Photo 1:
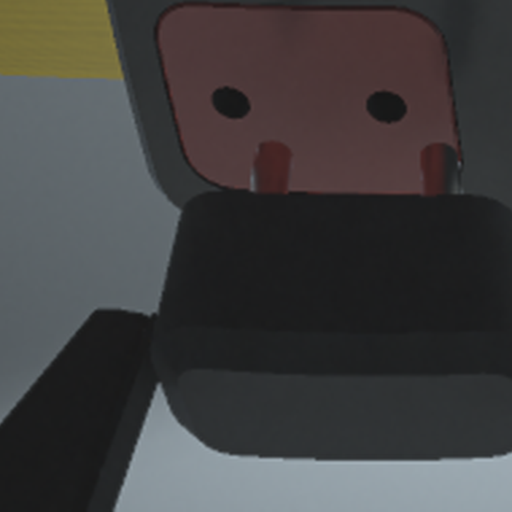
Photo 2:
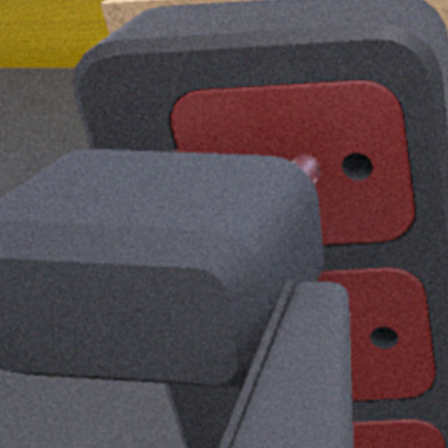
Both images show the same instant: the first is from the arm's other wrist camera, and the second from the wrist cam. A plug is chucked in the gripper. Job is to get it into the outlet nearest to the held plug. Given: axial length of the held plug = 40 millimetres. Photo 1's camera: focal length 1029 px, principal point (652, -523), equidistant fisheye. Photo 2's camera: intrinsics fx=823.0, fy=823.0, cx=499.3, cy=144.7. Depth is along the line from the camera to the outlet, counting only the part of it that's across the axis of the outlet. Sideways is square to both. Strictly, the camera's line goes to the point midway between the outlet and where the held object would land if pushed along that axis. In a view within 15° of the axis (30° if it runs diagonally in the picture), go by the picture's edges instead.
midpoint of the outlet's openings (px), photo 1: (307, 106)
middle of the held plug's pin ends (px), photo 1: (356, 154)
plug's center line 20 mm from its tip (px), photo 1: (353, 272)
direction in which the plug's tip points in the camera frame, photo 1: [-0.22, -0.04, 0.97]
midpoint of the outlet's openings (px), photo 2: (295, 170)
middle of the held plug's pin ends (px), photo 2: (243, 164)
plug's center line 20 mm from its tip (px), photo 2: (183, 229)
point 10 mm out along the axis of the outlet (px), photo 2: (280, 202)
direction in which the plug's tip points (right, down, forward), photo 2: [0.09, -0.38, 0.92]
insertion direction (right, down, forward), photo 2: [0.00, -0.43, 0.90]
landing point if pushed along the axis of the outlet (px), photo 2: (252, 150)
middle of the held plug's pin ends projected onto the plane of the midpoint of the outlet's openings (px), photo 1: (361, 132)

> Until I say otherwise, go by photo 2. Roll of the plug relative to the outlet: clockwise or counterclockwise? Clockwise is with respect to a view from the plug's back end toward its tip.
clockwise

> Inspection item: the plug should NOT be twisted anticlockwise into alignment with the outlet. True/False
False

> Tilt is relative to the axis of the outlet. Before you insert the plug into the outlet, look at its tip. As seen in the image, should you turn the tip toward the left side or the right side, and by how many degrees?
The left side, 6.1 degrees

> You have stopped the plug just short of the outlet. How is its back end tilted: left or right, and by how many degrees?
Left, 6.1°

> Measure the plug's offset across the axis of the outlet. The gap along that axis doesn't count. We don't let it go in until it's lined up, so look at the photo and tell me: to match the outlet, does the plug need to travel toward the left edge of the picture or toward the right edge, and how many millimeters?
Toward the right edge, 7 mm

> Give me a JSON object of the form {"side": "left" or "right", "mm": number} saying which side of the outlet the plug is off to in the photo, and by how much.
{"side": "left", "mm": 7}

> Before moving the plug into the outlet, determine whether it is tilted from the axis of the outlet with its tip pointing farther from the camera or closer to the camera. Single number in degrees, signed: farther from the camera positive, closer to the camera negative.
+0.1

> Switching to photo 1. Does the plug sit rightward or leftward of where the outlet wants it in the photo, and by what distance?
Rightward, 7 mm

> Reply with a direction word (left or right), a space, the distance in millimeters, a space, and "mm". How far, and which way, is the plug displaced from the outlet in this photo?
right 7 mm
